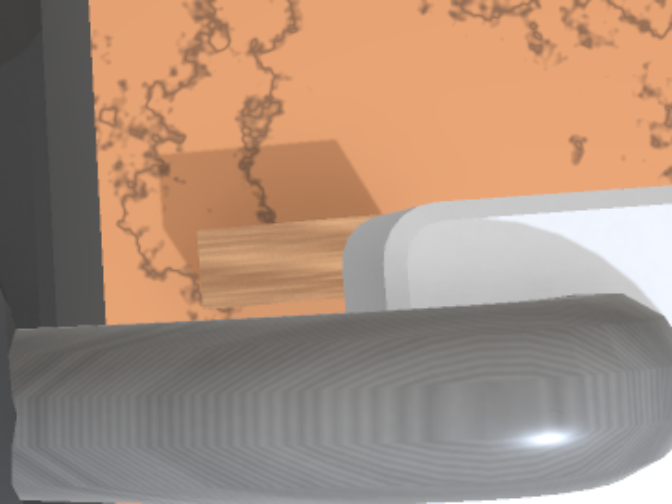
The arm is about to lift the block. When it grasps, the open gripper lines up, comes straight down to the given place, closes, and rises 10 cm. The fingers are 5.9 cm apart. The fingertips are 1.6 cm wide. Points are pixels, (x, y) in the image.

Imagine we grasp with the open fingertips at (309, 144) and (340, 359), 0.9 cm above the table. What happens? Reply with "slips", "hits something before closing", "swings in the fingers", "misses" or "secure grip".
secure grip
